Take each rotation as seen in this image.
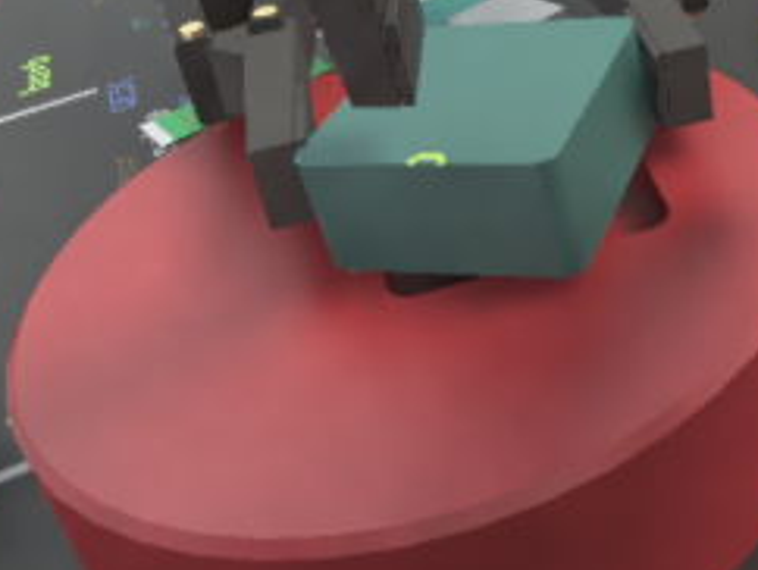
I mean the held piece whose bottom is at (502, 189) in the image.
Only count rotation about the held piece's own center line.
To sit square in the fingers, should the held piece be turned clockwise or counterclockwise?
counterclockwise
